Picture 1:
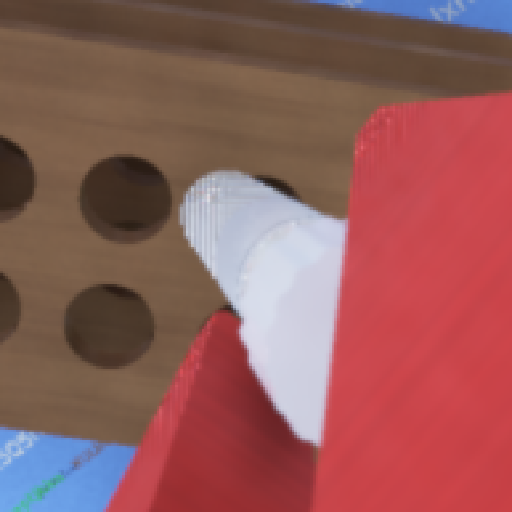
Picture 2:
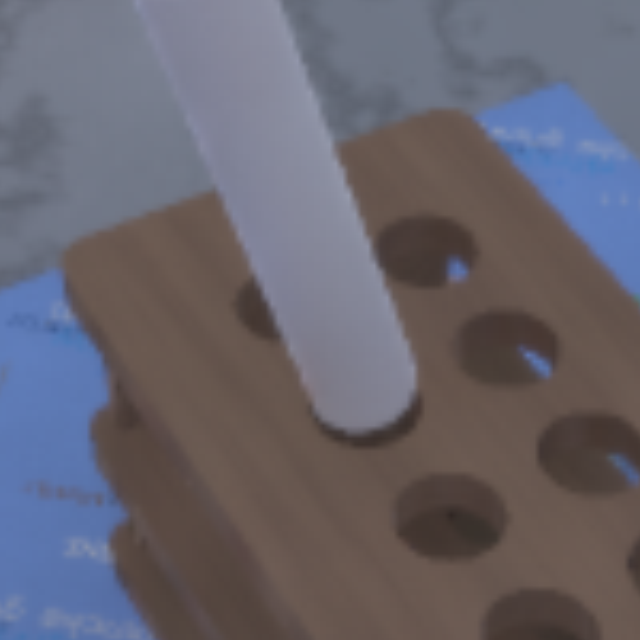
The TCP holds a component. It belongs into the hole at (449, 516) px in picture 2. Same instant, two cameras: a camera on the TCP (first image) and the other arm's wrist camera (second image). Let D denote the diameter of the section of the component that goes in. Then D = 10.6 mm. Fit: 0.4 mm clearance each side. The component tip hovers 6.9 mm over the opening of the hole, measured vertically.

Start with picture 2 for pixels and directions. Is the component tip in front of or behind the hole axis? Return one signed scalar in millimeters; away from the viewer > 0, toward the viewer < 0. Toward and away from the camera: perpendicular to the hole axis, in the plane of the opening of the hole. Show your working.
Picture 2: tip at (367, 393), hole at (449, 516)
Picture 1: tip at (225, 214), hole at (125, 199)
Let g be the gap along the axis, d the offset away from picture 2's camera, and s the offset to the right in picture 2
s ≈ -8.2 mm
In picture 2 it looks 11.6 mm out along the axis: 0.64 g + 0.76 d + 0.02 s = 11.6
In picture 1 it looks 11.5 mm across the axis (right is positive): 0.96 d - 0.29 s = 11.5
Solving: g = 7.1 mm, d = 9.5 mm
Answer: 9.5
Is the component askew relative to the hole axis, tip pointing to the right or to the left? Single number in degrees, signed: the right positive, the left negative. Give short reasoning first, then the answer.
Tip at (367, 393)
30 mm back along its center line: (274, 164)
If it were straight, that would be at (364, 149)
The difference has a component of 90.4 px to the left
At about 11.7 px/mm, that's 90.4 / 11.7 = 7.7 mm
Its rear end leans asin(7.7 / 30) = 15° that way, so its tip points to the right
Answer: 15
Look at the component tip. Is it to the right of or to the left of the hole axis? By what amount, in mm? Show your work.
Tip at (367, 393), hole at (449, 516)
Gap along the axis ≈ 6.9 mm
Pushed straight in, it lands at (368, 441)
Its miss has a component of 82.6 px to the left
Scale that way ≈ 10.11 px/mm
Offset = 82.6 / 10.11 = 8.2 mm
Answer: 8.2 mm left
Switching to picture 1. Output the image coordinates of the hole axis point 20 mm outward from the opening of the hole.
(105, 251)
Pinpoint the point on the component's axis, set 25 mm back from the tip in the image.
(245, 232)
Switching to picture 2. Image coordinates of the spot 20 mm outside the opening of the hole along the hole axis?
(455, 372)
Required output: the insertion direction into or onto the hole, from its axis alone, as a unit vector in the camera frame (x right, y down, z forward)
[-0.02, 0.57, 0.82]
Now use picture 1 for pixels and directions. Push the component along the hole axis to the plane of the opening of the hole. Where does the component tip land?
(228, 198)
